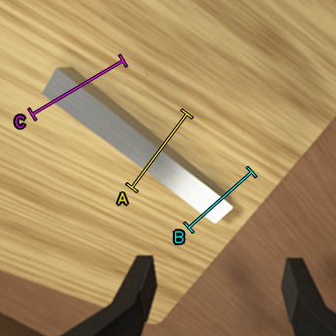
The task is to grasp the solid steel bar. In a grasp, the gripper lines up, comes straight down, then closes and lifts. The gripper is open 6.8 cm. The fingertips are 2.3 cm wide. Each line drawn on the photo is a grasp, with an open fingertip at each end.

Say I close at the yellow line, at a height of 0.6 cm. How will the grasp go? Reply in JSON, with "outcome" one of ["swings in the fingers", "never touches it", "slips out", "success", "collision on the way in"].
{"outcome": "success"}
